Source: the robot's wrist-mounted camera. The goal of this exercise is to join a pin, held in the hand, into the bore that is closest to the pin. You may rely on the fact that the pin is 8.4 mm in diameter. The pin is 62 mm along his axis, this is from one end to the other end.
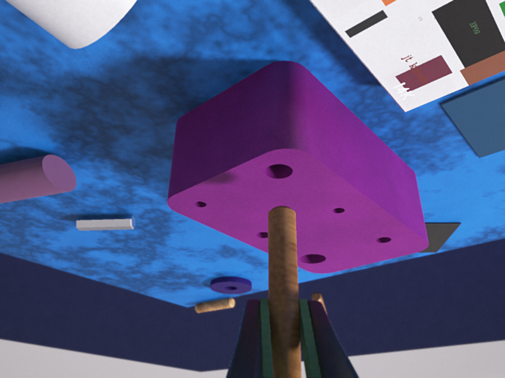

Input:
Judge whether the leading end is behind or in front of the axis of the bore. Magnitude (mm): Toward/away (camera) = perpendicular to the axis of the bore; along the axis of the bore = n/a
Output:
behind, 4.2 mm

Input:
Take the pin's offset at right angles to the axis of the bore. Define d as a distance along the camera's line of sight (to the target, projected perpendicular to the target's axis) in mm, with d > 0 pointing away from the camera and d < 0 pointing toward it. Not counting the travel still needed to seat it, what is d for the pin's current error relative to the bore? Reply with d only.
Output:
4.2

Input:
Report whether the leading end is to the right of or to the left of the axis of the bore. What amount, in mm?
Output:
right, 0.7 mm
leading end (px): (281, 209)
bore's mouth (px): (278, 171)
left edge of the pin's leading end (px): (272, 210)
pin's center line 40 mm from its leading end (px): (284, 346)
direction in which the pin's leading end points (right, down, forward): [0.01, -0.88, 0.48]
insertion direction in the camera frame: [0.01, -0.87, 0.49]
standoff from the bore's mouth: 11.2 mm
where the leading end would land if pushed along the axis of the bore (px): (281, 178)
